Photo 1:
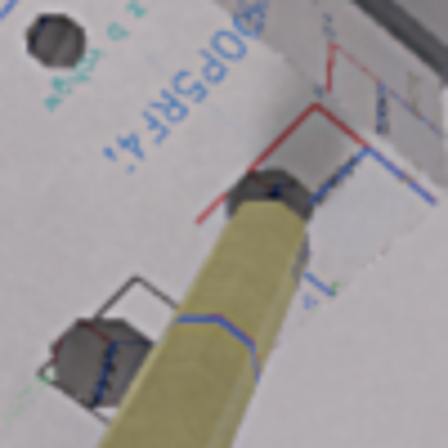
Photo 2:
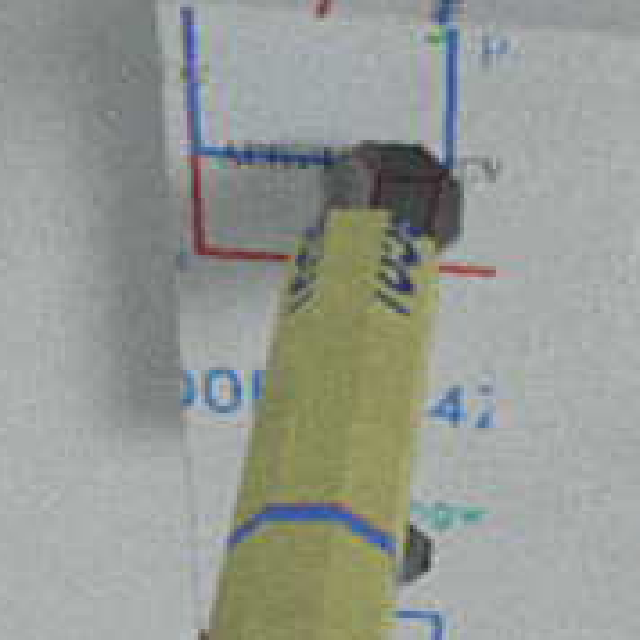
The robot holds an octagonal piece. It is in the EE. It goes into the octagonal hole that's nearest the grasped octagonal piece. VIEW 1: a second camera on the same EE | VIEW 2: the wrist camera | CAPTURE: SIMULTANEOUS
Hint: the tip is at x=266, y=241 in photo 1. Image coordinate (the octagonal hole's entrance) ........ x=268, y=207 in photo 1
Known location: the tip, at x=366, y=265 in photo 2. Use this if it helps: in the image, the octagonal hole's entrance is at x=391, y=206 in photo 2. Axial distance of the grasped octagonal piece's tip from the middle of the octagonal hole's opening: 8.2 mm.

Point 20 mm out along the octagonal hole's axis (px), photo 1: x=253, y=309
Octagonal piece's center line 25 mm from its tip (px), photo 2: x=316, y=548
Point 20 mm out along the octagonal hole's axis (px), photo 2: x=357, y=361
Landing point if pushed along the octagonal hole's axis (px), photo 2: x=380, y=206
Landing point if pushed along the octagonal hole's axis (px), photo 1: x=272, y=202

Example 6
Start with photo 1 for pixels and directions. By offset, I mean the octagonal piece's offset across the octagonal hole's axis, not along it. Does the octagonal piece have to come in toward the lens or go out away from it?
out

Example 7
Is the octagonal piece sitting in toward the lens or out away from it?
in

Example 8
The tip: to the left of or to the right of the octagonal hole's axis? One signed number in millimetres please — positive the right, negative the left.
+0.4

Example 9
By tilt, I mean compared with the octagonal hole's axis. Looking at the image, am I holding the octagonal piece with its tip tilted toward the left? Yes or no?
No

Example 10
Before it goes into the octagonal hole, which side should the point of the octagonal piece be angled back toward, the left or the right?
It should be angled back toward the left.

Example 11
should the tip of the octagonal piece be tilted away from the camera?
no

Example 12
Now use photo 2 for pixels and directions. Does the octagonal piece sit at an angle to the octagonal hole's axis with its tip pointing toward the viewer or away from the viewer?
Toward

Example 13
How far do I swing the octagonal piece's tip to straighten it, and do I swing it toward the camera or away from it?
10°, away from the camera
